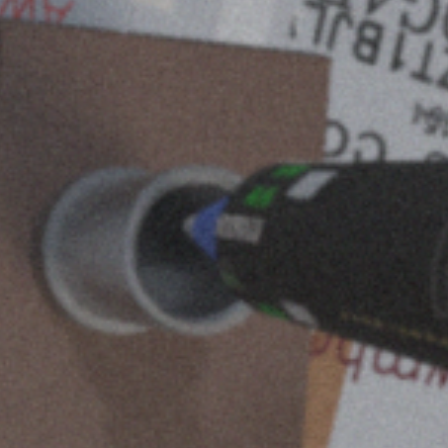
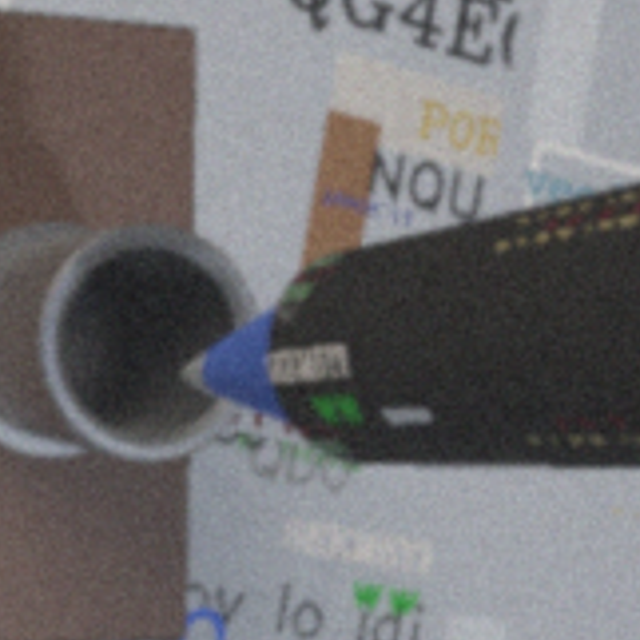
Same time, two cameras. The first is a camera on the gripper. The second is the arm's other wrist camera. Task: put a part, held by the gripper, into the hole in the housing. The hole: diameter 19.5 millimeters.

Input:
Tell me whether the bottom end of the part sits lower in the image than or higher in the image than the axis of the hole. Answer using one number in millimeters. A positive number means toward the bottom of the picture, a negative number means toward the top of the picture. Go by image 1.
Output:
-3.5
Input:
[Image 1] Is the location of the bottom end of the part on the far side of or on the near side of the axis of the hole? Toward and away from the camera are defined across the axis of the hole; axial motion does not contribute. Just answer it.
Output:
near side
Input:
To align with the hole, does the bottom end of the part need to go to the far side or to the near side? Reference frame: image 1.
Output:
far side
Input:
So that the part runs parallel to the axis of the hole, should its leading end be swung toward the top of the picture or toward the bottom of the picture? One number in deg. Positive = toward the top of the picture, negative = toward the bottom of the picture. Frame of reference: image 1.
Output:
-4
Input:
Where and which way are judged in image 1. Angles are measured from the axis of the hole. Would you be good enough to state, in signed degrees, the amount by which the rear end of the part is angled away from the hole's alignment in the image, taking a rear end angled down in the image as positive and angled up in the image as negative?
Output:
+4°
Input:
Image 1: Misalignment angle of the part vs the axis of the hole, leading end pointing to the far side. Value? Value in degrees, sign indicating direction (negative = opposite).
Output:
4
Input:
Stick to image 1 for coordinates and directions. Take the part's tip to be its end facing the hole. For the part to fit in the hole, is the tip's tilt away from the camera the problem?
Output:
Yes
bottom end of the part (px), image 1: (189, 225)
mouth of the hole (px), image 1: (202, 250)
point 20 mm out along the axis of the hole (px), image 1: (268, 249)
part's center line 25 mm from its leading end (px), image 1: (263, 236)
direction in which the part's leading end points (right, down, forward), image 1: [-0.17, -0.14, 0.98]
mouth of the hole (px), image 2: (154, 341)
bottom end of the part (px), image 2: (189, 374)
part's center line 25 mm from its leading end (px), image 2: (317, 360)
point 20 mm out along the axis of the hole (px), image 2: (236, 344)
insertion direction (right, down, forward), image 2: [-0.33, 0.07, 0.94]
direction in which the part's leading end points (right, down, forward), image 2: [-0.38, 0.14, 0.91]
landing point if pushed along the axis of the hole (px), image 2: (181, 373)
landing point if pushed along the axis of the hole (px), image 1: (183, 225)
